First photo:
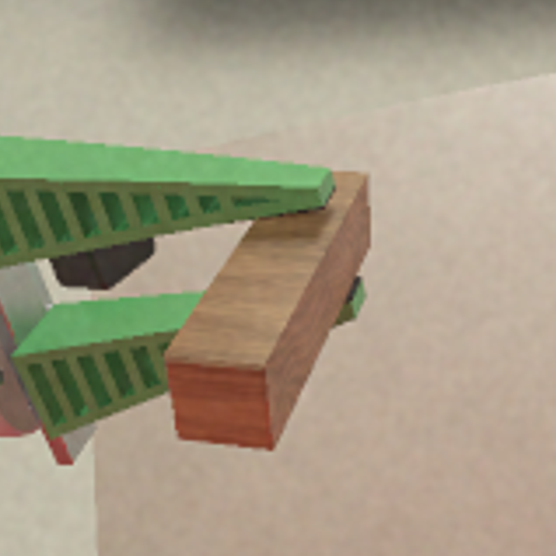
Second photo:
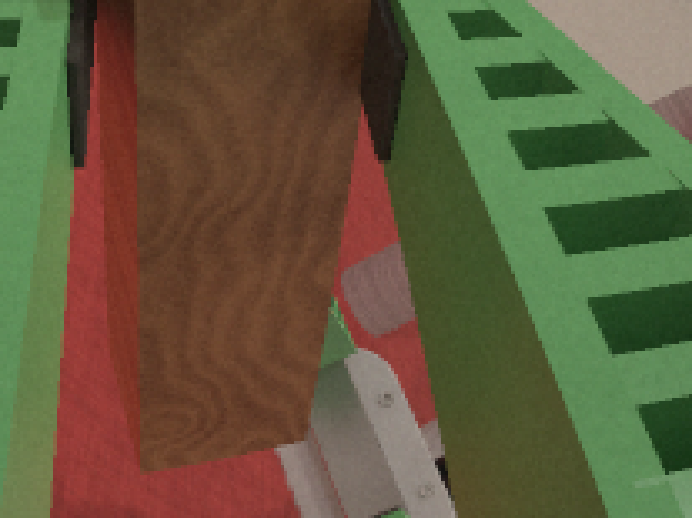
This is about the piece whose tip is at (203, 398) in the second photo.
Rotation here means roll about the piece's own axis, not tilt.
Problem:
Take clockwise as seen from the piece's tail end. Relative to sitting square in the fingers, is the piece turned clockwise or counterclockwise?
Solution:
Counterclockwise
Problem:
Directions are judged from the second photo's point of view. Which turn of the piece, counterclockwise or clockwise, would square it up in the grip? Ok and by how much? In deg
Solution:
12° clockwise
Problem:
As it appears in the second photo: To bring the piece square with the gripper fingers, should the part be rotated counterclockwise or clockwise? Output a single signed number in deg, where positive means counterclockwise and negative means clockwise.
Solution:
-12
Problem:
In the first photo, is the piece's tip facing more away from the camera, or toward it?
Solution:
Toward
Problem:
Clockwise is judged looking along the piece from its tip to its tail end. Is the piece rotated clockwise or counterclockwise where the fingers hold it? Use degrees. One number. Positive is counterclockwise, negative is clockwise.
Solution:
-12
